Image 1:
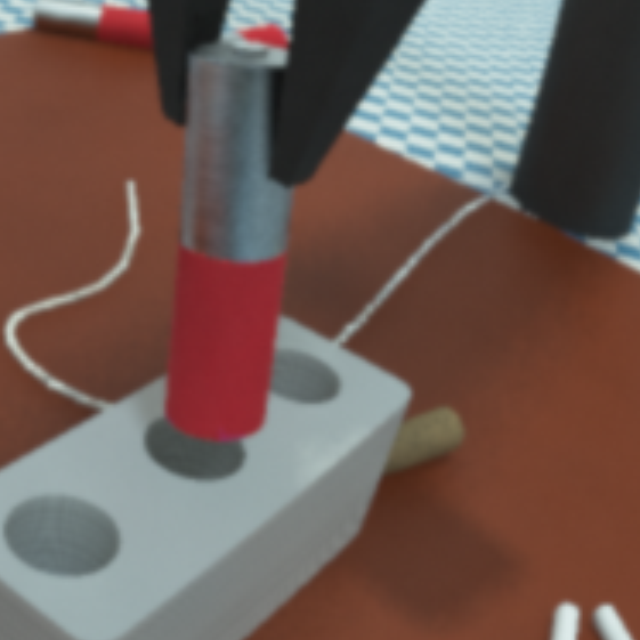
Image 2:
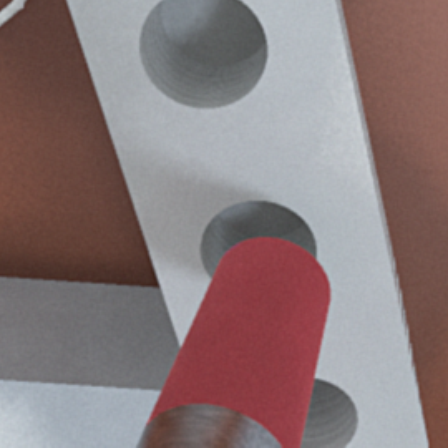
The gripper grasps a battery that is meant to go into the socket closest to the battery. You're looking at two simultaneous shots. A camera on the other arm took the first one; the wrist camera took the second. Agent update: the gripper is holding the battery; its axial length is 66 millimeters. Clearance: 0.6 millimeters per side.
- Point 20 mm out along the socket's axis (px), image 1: (217, 357)
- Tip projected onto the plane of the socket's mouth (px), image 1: (204, 455)
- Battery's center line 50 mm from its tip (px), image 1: (241, 144)
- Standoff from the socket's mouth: 9 mm
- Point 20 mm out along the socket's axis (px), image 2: (249, 333)
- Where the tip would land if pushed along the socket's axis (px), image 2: (275, 252)
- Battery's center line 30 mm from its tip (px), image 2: (221, 442)
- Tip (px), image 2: (272, 286)
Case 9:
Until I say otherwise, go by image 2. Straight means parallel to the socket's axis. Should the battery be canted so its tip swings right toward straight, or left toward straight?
Left
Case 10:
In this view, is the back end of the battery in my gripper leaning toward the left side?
Yes
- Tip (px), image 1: (214, 415)
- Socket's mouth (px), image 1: (194, 446)
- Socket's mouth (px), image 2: (258, 251)
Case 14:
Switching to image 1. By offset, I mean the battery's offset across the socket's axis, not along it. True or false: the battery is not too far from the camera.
True
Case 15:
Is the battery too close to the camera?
Yes.
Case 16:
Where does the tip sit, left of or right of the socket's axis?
Right
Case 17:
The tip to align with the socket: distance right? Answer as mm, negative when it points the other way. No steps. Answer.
-2
